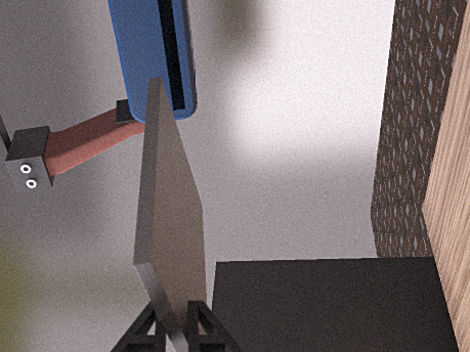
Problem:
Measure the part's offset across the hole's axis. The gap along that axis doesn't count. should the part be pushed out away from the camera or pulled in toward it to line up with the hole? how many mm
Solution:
pulled in toward the camera, 31 mm
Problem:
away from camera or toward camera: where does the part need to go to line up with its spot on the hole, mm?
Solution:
toward camera, 31 mm
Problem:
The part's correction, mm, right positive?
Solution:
-4 mm
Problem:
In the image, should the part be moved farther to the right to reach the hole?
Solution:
No
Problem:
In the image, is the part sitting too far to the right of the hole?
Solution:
Yes
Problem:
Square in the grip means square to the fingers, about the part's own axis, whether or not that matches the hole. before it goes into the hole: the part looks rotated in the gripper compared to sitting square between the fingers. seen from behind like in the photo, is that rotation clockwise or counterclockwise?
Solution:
counterclockwise
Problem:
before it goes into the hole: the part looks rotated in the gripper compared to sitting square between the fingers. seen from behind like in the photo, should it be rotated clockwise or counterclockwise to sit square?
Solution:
clockwise
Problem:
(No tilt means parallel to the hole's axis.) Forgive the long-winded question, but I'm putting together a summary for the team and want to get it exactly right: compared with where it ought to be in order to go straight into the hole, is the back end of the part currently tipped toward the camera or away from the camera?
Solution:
Away
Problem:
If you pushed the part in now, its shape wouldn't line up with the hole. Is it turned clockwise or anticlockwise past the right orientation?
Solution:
It's turned anticlockwise past it.
